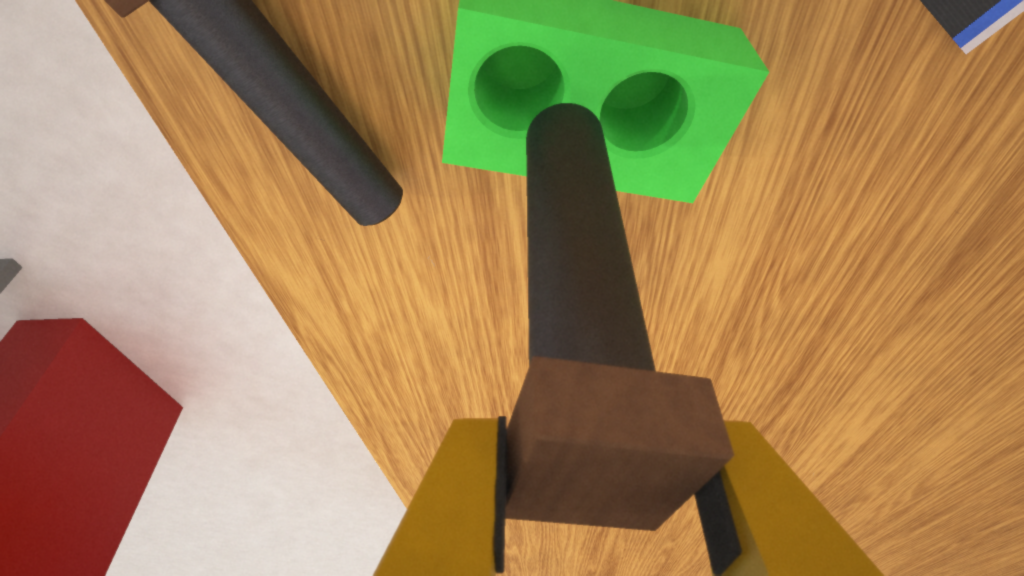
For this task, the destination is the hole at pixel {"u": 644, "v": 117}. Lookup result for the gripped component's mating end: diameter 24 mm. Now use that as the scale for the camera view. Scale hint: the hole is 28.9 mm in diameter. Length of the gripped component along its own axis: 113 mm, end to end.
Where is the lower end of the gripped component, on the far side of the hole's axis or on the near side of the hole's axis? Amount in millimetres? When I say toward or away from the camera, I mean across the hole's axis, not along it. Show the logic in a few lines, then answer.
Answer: Leading end at (564, 136), hole at (644, 117)
Gap along the axis ≈ 11.7 mm
Pushed straight in, it lands at (562, 116)
Its miss has a component of 22.2 px to the near side
Scale that way ≈ 2.68 px/mm
Offset = 22.2 / 2.68 = 8.3 mm
So: 8.3 mm to the near side
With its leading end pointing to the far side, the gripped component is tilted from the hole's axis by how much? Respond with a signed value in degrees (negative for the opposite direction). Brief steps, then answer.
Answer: Leading end at (564, 136)
50 mm back along its center line: (575, 238)
If it were straight, that would be at (575, 248)
The difference has a component of 9.2 px to the near side
At about 2.89 px/mm, that's 9.2 / 2.89 = 3.2 mm
Its rear end leans asin(3.2 / 50) = 4° that way, so its leading end points to the far side
So: 4
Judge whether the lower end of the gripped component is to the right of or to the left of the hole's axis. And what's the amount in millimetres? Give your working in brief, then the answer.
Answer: Leading end at (564, 136), hole at (644, 117)
Gap along the axis ≈ 11.7 mm
Pushed straight in, it lands at (562, 116)
Its miss has a component of 80.7 px left
Scale that way ≈ 3.12 px/mm
Offset = 80.7 / 3.12 = 25.9 mm
So: 25.9 mm left
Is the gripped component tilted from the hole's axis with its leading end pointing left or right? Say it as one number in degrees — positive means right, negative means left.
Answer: -1
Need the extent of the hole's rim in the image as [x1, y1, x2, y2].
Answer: [600, 74, 689, 154]
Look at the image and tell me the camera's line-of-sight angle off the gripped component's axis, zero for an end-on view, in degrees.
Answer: 29
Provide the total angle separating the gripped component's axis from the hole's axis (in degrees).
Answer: 4
